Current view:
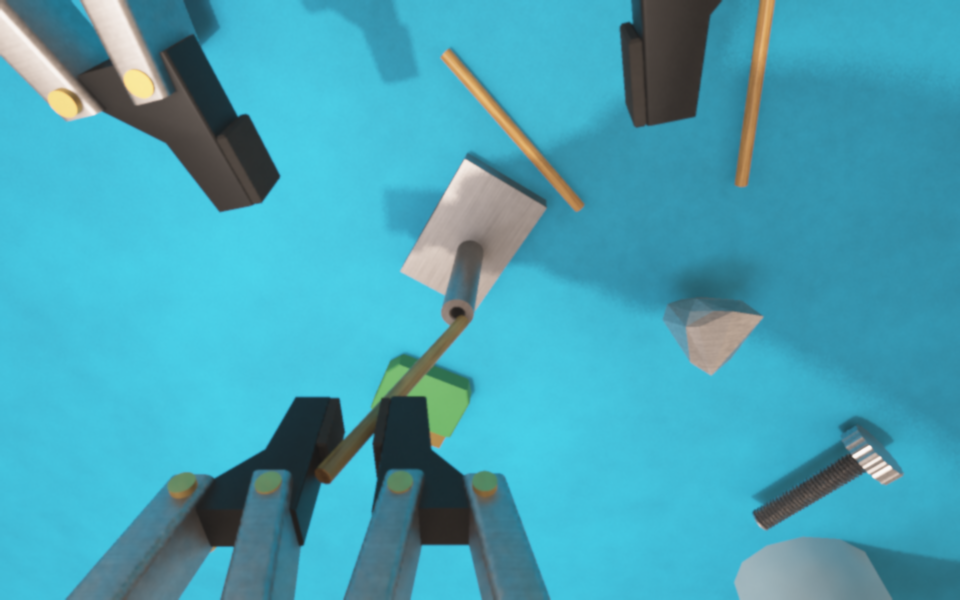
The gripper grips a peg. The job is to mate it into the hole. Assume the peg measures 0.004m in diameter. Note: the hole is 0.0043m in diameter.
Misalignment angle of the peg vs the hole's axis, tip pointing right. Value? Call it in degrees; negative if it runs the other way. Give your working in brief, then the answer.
Tip at (463, 321)
50 mm back along its center line: (372, 421)
If it were straight, that would be at (439, 445)
The difference has a component of 70.9 px left
At about 4.52 px/mm, that's 70.9 / 4.52 = 15.7 mm
Its tail end leans asin(15.7 / 50) = 18° that way, so its tip points right
Final answer: +18
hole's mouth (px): (457, 313)
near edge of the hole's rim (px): (458, 307)
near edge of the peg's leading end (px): (464, 315)
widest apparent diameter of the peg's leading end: 13 px
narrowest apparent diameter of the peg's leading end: 11 px
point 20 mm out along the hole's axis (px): (448, 353)
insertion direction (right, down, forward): [0.08, -0.51, 0.86]
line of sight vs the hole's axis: 33°
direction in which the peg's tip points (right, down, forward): [0.38, -0.42, 0.83]
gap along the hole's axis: 0.7 mm
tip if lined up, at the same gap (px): (457, 314)
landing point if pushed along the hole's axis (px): (463, 319)
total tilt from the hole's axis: 18°
